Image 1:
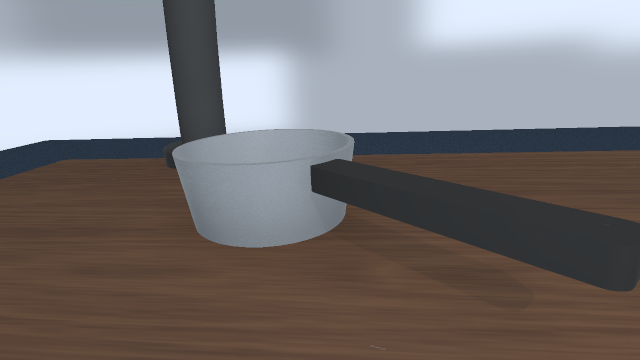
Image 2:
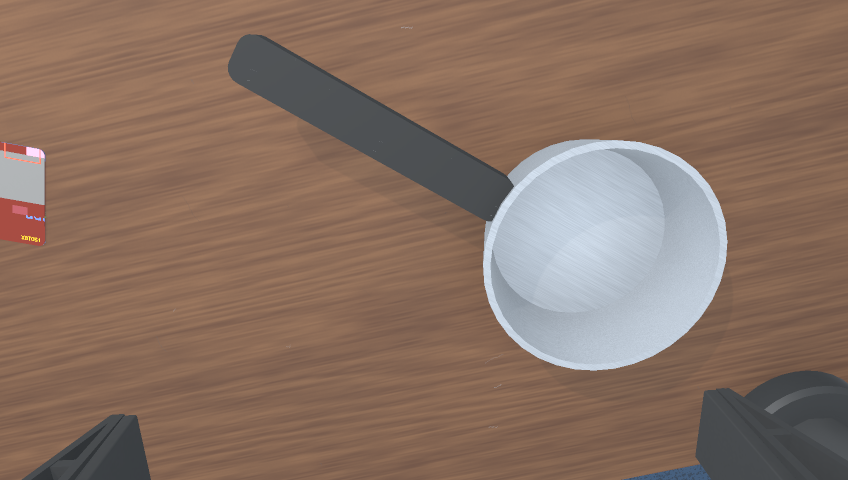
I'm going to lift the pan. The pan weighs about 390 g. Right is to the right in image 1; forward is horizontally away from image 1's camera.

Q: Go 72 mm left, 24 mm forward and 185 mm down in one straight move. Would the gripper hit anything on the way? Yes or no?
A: Yes
